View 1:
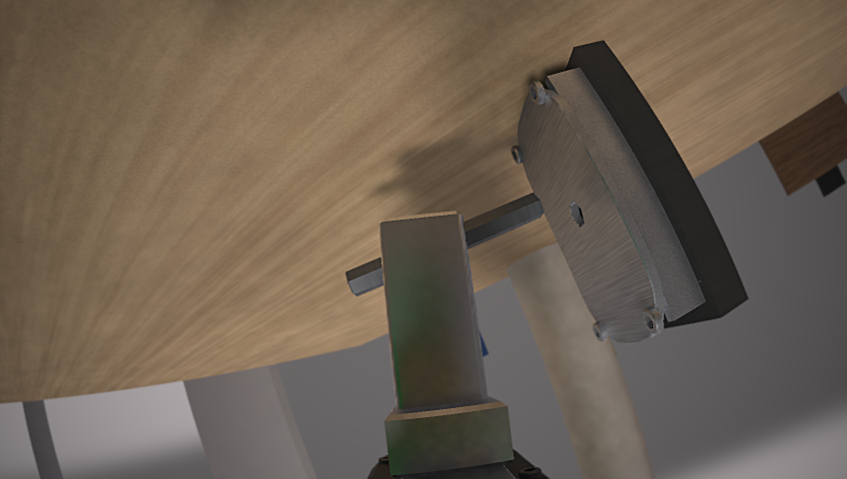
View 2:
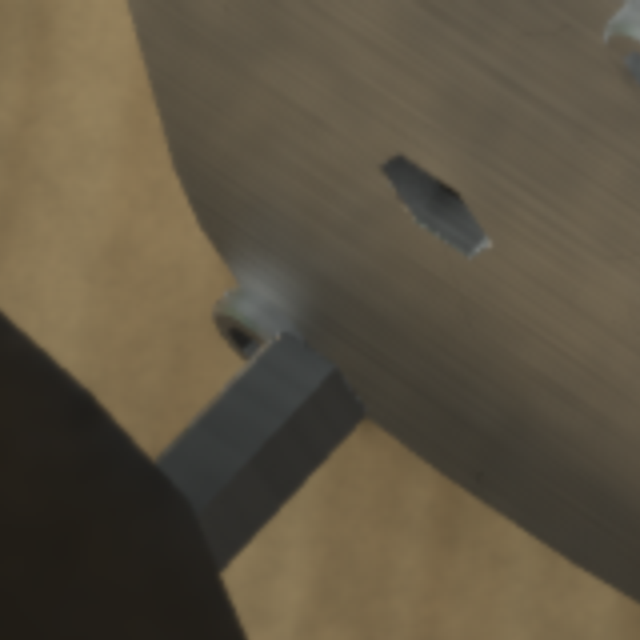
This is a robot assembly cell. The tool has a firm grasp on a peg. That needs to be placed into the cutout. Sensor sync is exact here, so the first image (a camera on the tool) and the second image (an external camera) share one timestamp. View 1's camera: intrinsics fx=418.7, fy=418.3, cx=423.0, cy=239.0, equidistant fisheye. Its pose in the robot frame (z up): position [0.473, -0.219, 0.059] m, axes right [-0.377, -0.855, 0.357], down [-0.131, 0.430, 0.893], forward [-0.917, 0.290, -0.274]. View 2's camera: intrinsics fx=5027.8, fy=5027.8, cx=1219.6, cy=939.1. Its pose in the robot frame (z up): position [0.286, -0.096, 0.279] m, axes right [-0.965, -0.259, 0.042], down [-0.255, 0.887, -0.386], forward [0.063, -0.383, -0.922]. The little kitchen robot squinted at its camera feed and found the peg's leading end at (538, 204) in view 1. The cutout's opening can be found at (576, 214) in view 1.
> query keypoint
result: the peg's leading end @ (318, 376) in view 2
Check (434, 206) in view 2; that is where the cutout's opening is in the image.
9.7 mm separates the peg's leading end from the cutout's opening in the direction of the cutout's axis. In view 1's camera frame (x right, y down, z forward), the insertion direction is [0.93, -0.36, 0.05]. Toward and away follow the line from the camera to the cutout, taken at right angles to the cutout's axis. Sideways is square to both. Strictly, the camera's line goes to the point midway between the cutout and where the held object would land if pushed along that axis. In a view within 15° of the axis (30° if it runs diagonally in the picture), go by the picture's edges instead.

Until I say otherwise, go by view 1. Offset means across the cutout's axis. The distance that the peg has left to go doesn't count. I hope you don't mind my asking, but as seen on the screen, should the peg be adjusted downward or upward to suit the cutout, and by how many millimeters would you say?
Downward, 6.5 mm

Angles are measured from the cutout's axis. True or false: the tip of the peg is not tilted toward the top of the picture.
False

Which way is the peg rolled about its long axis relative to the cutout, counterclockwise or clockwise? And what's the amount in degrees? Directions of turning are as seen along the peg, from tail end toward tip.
counterclockwise, 0.3 degrees

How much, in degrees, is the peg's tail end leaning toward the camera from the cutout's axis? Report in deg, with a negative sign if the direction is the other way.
0.2

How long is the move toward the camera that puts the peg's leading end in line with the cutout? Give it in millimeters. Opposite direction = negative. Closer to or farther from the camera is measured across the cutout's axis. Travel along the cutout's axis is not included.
0.3
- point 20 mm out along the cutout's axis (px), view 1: (513, 239)
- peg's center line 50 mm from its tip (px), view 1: (367, 277)
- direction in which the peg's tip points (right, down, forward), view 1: [0.92, -0.39, 0.06]
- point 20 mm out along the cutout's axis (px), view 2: (198, 463)
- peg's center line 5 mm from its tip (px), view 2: (260, 438)
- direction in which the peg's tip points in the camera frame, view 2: [0.58, -0.73, 0.37]
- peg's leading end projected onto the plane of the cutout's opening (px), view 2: (429, 254)
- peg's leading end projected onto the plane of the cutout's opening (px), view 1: (568, 192)

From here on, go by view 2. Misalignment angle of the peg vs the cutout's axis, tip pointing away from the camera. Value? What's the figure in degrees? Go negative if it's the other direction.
2.0
